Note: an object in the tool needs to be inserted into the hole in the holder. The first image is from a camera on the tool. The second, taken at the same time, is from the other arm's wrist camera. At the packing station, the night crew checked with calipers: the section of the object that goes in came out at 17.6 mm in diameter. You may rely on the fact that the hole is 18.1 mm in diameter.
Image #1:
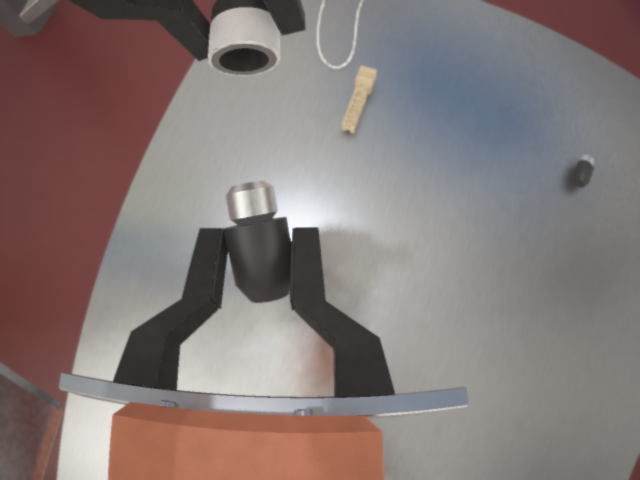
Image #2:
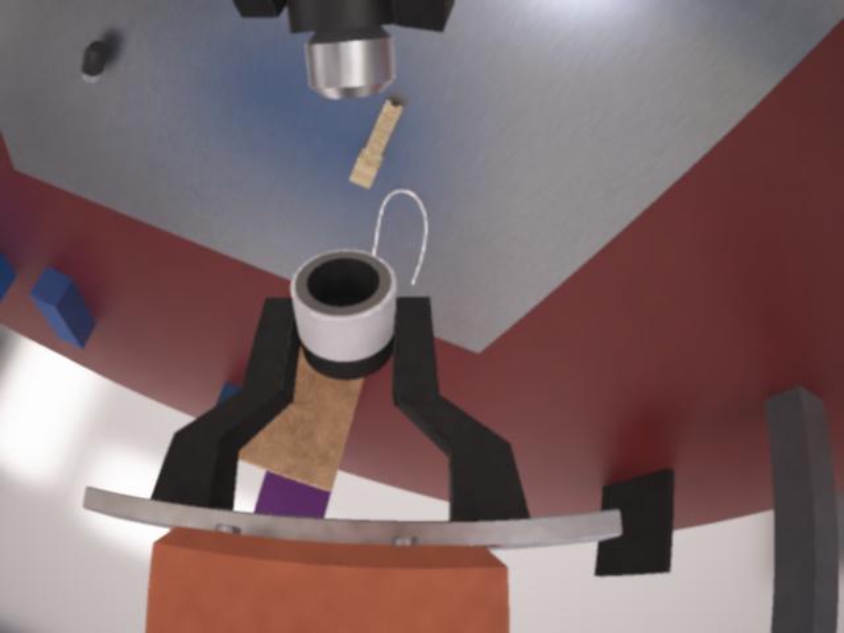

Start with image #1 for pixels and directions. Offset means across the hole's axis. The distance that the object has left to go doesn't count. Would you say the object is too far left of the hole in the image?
No
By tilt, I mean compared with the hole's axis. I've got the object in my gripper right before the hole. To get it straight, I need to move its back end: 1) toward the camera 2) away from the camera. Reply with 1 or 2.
1
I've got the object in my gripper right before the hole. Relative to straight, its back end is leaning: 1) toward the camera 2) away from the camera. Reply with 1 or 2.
2
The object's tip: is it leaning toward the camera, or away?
toward
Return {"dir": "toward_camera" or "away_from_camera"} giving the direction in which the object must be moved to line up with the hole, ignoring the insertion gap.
{"dir": "toward_camera"}
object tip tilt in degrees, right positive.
-8
